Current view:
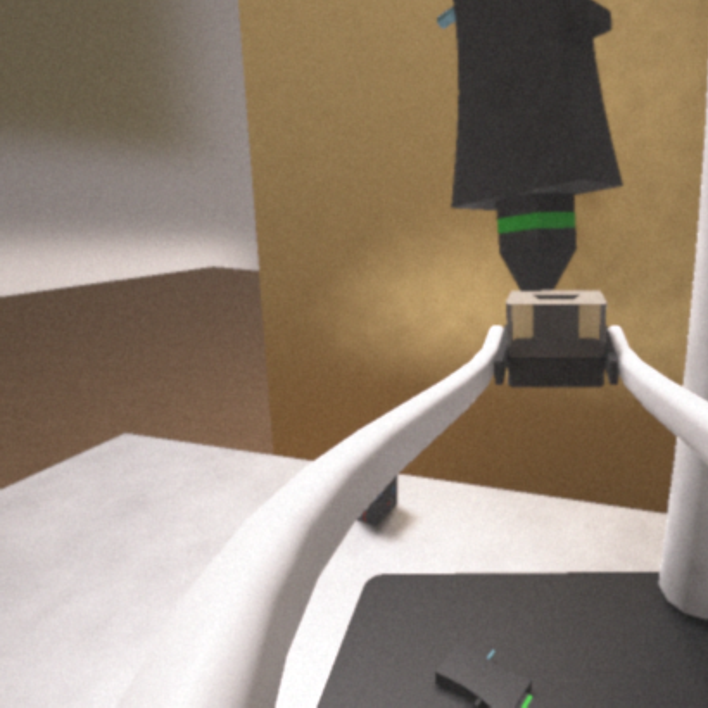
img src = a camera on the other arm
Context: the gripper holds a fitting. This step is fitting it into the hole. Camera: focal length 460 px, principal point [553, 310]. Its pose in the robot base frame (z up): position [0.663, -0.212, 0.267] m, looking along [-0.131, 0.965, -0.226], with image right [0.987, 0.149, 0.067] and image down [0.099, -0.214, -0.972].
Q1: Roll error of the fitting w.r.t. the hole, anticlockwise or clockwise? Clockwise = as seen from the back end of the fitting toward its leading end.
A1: Clockwise
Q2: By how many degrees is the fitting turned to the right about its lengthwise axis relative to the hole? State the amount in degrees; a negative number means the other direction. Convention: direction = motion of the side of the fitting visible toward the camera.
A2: -42.6
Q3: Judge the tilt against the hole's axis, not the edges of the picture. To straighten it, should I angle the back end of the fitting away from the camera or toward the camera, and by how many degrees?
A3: Toward the camera, 7.0 degrees
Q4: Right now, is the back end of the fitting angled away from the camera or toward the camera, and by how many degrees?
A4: Away from the camera, 7.0 degrees
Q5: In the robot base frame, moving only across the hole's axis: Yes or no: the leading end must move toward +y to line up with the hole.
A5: Yes
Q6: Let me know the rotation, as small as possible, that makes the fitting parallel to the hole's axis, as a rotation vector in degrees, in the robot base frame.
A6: [6, 4, 0]
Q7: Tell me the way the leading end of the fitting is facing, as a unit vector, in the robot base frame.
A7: [0.14, -0.11, -0.98]
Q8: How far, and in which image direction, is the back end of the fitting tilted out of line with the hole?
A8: 3.2° to the left
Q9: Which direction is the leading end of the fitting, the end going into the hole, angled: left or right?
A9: right
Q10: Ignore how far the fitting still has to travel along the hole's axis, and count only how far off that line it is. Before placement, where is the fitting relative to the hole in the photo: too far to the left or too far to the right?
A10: It's too far to the left.
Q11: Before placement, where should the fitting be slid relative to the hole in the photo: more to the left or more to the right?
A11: It should be slid more to the right.
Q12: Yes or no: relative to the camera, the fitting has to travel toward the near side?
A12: No
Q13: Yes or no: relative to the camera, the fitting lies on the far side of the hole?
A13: No
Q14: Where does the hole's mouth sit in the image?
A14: [556, 296]
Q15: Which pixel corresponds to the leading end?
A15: [535, 291]
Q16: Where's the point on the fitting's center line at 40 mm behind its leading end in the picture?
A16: [518, 11]
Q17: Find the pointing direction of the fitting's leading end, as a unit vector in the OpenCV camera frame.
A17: [0.06, 0.99, 0.10]
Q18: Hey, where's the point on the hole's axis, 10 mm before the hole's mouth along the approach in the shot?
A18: [556, 261]
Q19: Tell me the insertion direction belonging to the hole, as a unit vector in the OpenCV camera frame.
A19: [0.00, 0.98, 0.22]
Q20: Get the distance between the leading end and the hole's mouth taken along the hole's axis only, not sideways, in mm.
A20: 12.6 mm
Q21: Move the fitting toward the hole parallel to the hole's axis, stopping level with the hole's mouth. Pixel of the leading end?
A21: [535, 369]
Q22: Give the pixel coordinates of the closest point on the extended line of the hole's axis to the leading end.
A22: [556, 252]
